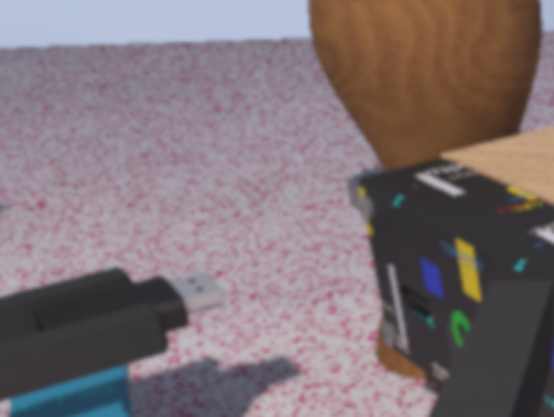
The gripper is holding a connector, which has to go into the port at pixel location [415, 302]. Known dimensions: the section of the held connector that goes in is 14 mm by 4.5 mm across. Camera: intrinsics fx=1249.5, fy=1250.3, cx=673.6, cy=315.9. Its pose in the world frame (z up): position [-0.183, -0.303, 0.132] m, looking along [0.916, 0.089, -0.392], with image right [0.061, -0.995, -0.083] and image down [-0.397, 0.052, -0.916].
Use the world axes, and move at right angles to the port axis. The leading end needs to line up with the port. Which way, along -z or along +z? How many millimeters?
0.8 mm +z
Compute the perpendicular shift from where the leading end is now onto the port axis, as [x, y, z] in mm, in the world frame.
[-34.8, -27.4, 0.8]
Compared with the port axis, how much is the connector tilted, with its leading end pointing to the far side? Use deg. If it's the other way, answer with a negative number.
0.0
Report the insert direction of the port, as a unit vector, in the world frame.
[0.62, -0.79, 0.00]
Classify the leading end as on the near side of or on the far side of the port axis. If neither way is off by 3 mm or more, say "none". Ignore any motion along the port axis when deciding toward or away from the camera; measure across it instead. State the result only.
far side
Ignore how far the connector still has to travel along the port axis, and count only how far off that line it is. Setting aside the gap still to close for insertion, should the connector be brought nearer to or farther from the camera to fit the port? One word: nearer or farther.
nearer
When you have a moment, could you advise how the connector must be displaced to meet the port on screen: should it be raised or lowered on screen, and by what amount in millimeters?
Lowered, 14.8 mm
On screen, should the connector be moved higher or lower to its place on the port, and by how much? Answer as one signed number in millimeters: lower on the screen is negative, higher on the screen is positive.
-14.8 mm
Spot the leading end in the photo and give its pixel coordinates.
(216, 289)
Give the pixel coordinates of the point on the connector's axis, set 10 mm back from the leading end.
(171, 301)
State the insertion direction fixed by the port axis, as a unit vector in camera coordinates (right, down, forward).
[0.82, -0.29, 0.50]
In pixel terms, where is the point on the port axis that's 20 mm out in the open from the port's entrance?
(324, 330)
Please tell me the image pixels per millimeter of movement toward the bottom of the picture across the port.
4.8
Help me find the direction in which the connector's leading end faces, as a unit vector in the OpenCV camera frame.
[0.82, -0.29, 0.50]
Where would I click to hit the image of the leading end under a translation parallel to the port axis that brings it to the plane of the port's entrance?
(340, 255)
